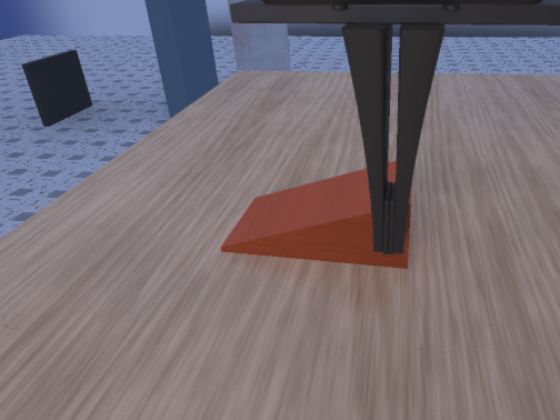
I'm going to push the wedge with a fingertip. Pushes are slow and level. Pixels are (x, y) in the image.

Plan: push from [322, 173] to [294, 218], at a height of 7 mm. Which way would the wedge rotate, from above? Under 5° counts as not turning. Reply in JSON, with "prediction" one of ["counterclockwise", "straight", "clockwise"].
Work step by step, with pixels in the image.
In the image, it goes mostly down.
The center of mass is at [345, 213]. Projected to the push's height, it's at [346, 223].
The push's line passes left of the center of mass.
Pushing down, left of the center of mass, turns it counterclockwise.
Answer: {"prediction": "counterclockwise"}
